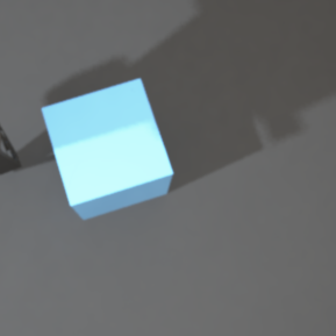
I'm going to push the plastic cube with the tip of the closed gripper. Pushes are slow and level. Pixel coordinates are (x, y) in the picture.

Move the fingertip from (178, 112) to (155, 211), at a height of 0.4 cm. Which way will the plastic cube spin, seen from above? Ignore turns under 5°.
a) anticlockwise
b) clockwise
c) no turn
b
